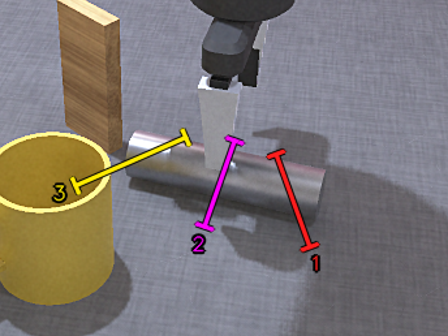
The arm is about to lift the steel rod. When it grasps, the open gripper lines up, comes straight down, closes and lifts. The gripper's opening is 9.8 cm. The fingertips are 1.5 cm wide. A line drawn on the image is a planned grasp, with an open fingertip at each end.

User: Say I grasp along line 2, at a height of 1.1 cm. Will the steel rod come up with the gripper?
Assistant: Yes.
